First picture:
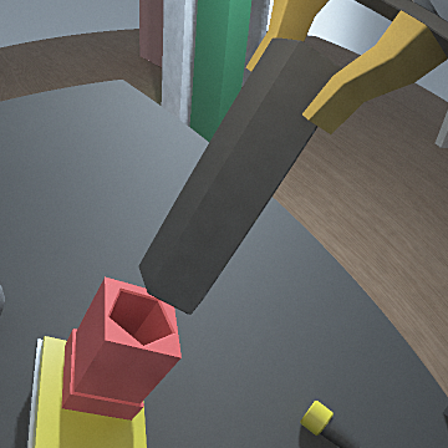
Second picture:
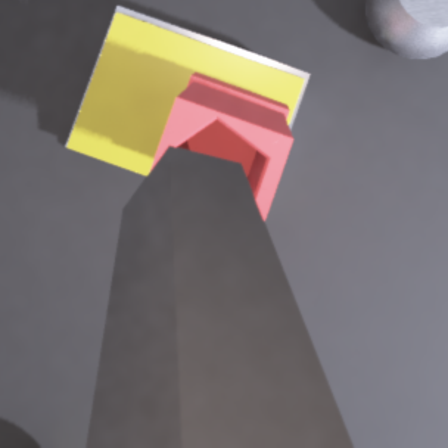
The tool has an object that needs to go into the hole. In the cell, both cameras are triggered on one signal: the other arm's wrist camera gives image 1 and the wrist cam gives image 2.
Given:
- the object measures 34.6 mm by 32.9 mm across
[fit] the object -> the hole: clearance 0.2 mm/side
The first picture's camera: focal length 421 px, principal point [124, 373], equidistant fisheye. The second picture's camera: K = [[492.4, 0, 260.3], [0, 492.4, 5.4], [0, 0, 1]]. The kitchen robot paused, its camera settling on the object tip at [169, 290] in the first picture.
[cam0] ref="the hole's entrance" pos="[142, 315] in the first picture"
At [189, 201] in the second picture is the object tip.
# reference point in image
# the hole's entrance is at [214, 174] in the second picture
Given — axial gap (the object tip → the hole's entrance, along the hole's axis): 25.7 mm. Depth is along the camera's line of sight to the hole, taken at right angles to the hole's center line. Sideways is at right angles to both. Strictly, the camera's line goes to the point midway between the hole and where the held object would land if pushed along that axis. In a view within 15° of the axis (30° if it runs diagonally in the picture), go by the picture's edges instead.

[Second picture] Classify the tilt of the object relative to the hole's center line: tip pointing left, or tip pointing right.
left
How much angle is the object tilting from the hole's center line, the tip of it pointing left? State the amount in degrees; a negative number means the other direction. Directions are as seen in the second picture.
+12.3
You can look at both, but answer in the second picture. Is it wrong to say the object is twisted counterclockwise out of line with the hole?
No
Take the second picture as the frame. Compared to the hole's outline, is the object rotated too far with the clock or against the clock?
against
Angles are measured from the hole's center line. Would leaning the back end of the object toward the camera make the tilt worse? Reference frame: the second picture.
No
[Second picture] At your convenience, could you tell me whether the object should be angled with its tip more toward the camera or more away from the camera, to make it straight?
Away
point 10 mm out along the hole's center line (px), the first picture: [150, 303]
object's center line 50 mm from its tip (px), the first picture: [226, 198]
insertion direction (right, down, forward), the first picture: [-0.39, 0.52, 0.76]
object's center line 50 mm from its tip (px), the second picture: [204, 329]
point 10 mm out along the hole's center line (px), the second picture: [212, 184]
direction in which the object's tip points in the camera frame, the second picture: [-0.20, -0.09, 0.98]
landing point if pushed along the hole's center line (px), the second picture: [199, 174]
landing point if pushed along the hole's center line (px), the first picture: [145, 324]
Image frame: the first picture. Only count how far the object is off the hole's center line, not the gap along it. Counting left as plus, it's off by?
-3.8 mm
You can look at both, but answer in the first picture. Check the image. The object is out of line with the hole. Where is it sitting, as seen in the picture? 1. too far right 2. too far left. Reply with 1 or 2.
1
